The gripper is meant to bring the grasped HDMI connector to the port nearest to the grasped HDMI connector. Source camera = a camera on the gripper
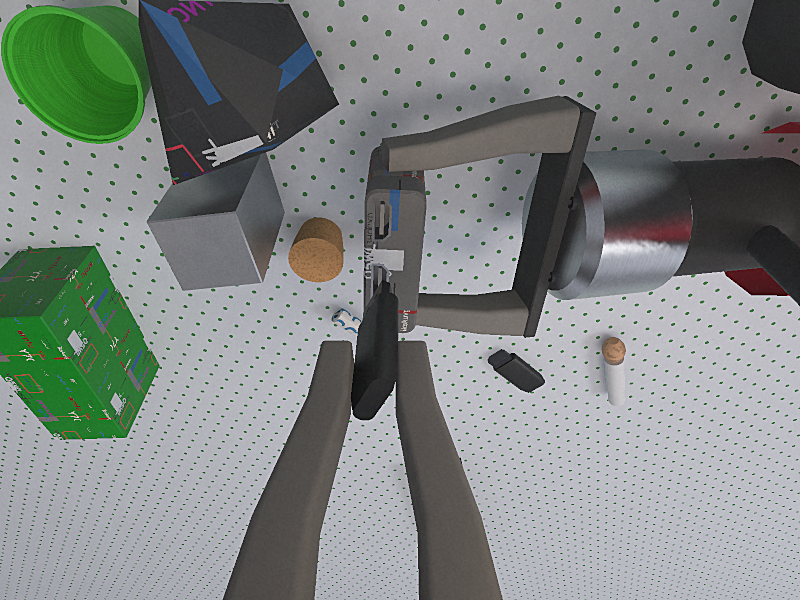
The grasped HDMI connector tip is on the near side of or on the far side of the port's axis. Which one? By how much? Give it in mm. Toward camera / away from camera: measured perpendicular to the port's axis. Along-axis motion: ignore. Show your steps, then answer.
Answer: Tip at x=378, y=298, port at x=379, y=282
Gap along the axis ≈ 21.0 mm
Pushed straight in, it lands at x=381, y=263
Its miss has a component of 18.8 px to the near side
Scale that way ≈ 2.34 px/mm
Offset = 18.8 / 2.34 = 8.0 mm
=> 8.0 mm to the near side

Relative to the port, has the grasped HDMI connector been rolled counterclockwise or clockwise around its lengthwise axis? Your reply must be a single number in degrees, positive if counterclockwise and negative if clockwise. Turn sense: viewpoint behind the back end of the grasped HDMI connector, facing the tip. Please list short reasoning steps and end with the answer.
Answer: Across its tip, its midline runs from x=372, y=295 to x=385, y=300
Matched to the port, that would run from x=371, y=297 to x=385, y=298
So it's rolled about 24° clockwise
=> -24

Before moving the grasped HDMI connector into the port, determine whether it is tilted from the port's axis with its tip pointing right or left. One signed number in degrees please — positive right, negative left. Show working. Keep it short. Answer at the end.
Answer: Tip at x=378, y=298
30 mm back along its center line: x=375, y=360
If it were straight, that would be at x=374, y=361
The difference has a component of 0.1 px right
At about 3.64 px/mm, that's 0.1 / 3.64 = 0.0 mm
Its back end leans asin(0.0 / 30) = 0° that way
=> 0
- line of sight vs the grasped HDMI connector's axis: 35°
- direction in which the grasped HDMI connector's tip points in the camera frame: [0.01, -0.58, 0.81]
